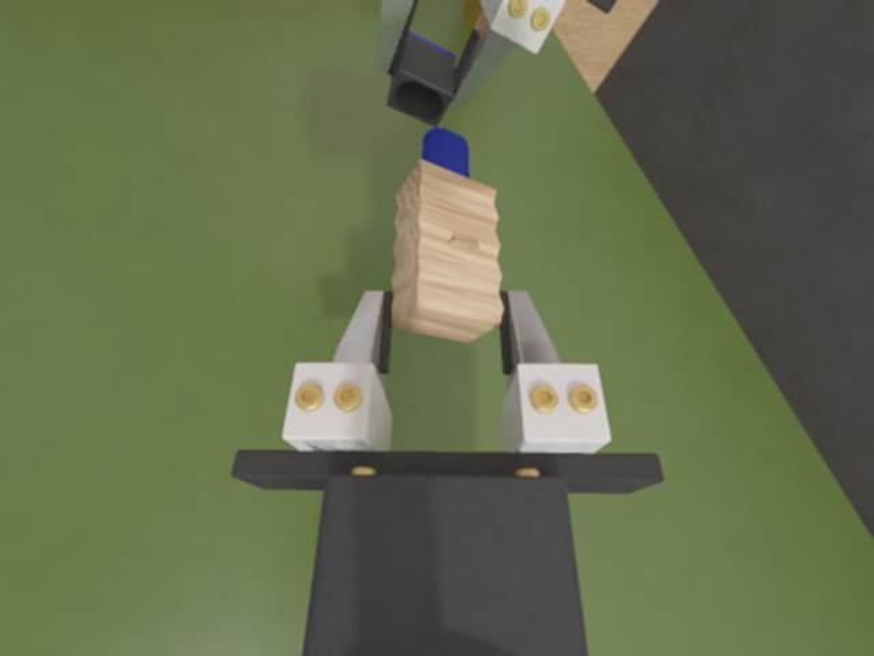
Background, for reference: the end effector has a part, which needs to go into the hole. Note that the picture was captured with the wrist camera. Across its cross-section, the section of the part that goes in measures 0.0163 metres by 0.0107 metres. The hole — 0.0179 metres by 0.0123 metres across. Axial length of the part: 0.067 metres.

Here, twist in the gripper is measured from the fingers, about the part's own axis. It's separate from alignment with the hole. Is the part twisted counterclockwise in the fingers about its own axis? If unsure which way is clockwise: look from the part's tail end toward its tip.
no

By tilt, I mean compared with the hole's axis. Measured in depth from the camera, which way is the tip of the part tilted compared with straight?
Toward the camera

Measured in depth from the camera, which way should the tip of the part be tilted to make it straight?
Away from the camera

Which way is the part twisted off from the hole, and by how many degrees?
Clockwise, 4.5°

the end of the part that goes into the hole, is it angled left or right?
left

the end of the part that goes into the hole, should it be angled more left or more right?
right
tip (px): x=445, y=142
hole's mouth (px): x=419, y=101
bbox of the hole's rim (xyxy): [395, 81, 443, 119]
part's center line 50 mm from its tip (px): x=445, y=272
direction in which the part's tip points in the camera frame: [0.01, -0.93, 0.37]
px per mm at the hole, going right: 2.8
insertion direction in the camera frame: [0.06, -0.89, 0.45]
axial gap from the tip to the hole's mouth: 2.0 cm
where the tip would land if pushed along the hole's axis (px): x=448, y=104
